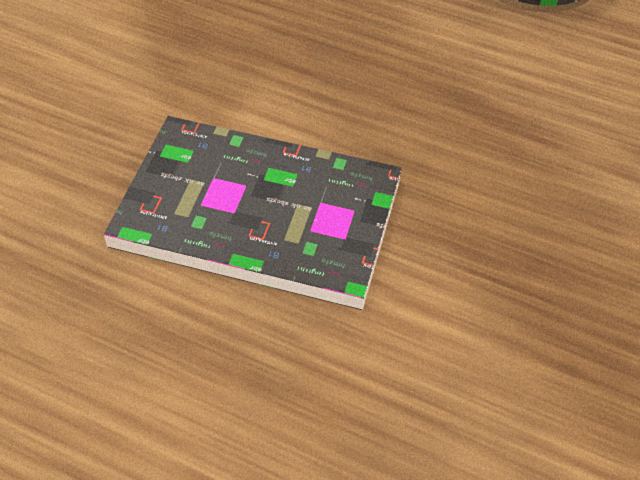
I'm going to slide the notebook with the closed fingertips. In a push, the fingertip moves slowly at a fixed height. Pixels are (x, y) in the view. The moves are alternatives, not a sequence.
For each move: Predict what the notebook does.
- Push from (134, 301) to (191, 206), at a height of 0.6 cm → It slides, and turns clockwise by about 20° (seen from above).
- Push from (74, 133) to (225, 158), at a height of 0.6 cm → It slides, and turns clockwise by about 10° (seen from above).
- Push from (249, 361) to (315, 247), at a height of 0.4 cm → It slides, and turns counterclockwise by about 20° (seen from above).
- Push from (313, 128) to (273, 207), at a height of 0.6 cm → It slides, and turns clockwise by about 15° (seen from above).
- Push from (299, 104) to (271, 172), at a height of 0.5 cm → It slides along with almost no turn.
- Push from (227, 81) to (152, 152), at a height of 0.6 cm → It slides, and turns counterclockwise by about 15° (seen from above).
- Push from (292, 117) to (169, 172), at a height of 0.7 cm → It slides, and turns counterclockwise by about 25° (seen from above).
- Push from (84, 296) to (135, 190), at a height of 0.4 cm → It slides, and turns clockwise by about 20° (seen from above).
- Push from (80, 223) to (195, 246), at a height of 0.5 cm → It slides, and turns counterclockwise by about 20° (seen from above).
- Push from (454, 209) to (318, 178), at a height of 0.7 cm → It slides, and turns counterclockwise by about 15° (seen from above).
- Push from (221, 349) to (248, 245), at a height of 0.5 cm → It slides along with almost no turn.
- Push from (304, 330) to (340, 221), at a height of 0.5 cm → It slides, and turns counterclockwise by about 30° (seen from above).
